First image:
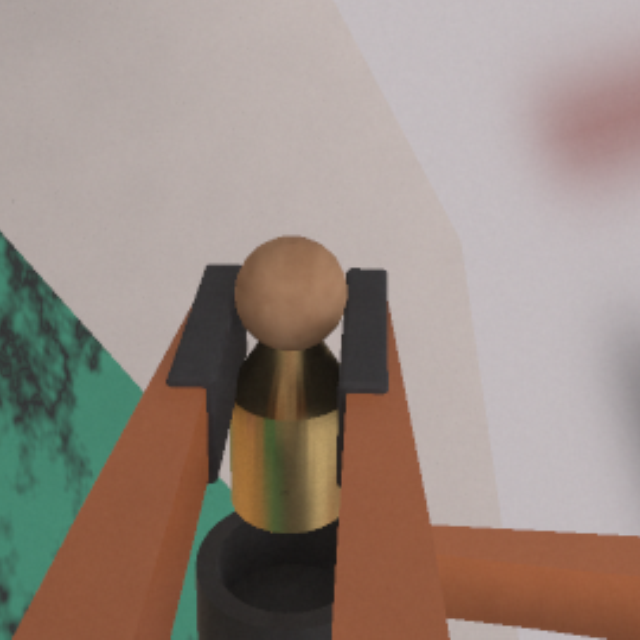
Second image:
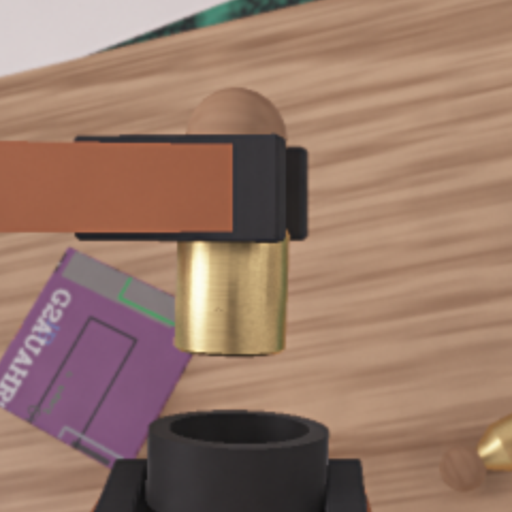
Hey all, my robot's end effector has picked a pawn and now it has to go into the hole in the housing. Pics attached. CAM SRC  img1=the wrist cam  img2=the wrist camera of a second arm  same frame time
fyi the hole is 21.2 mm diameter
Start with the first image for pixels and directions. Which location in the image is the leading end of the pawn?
[290, 495]

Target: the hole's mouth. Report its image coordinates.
[290, 558]

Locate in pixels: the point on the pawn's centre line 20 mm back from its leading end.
[291, 368]

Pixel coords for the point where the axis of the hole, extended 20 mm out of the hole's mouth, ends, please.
[290, 436]

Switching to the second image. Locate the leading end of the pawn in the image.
[230, 349]

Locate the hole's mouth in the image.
[239, 427]

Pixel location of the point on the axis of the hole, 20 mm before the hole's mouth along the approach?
[243, 295]

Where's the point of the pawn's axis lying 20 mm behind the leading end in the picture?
[234, 215]

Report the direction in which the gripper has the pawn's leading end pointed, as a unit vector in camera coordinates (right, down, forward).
[-0.04, 1.00, 0.08]

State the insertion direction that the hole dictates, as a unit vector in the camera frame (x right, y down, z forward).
[-0.04, 1.00, 0.08]

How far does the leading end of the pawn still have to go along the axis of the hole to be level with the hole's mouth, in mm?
11.8 mm

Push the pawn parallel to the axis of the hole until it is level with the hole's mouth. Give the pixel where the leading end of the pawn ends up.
[227, 426]

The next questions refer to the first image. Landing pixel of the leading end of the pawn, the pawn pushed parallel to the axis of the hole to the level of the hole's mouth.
[290, 566]

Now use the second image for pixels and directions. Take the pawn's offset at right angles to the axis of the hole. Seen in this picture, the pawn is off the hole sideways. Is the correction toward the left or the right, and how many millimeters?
Toward the right, 1.7 mm

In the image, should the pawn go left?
No

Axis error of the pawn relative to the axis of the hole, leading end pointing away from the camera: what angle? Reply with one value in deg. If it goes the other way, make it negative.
0

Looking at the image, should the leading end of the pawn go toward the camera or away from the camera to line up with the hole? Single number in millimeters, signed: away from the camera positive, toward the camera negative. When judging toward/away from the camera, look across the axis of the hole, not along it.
-0.2

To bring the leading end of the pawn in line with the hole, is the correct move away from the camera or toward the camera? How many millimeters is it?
0.2 mm toward
